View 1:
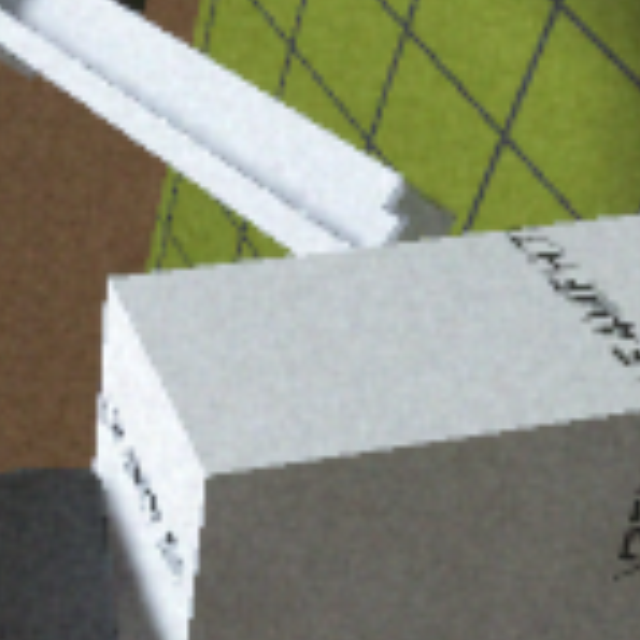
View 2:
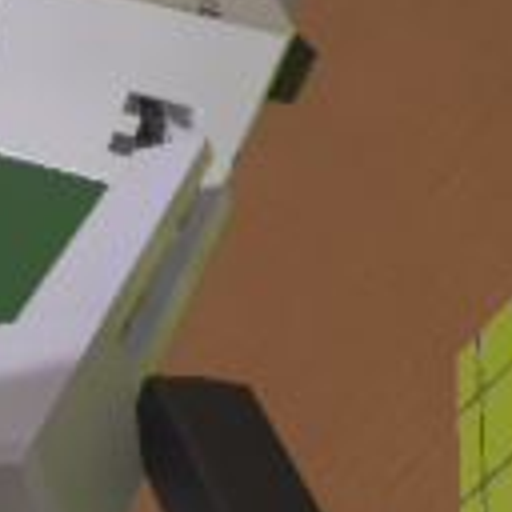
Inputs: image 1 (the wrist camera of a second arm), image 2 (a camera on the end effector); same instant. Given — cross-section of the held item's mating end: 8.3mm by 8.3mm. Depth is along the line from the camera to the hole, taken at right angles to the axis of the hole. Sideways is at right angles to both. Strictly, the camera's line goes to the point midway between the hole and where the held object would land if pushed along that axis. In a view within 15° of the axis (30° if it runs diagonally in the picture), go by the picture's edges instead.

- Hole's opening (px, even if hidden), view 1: (470, 346)
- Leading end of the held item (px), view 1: (401, 249)
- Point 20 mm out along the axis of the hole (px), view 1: (336, 177)
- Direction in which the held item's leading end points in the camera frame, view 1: [0.54, 0.40, -0.74]
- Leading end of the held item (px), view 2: (183, 175)
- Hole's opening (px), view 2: (153, 131)
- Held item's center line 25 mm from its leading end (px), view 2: (128, 270)
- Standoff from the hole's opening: 12.3 mm
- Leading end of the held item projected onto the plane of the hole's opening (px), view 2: (170, 125)
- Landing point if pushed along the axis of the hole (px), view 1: (490, 360)

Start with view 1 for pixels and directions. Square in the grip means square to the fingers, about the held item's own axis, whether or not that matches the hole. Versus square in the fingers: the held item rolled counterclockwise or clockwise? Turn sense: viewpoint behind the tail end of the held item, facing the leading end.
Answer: Counterclockwise

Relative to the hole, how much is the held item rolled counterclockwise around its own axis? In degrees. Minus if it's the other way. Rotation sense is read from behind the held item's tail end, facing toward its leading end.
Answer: 38

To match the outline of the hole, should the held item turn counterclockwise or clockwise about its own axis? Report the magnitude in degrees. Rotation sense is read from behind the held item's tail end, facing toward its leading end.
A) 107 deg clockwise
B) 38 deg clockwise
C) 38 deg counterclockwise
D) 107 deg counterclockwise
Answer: B

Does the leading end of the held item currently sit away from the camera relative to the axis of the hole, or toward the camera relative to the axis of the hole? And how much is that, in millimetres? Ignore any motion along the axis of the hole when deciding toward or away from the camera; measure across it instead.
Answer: 2.1 mm away

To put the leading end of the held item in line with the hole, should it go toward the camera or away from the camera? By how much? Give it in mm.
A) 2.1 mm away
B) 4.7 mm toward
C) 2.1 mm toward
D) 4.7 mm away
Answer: C

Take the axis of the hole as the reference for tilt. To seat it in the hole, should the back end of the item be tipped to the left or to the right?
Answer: right

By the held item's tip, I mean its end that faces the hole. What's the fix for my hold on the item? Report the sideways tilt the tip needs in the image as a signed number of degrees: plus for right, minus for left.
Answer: -16°

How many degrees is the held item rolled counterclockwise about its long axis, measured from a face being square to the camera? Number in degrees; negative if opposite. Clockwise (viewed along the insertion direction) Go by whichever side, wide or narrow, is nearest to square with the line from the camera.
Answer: -1

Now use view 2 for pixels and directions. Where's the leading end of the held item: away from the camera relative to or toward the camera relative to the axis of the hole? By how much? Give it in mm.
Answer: 0.4 mm toward
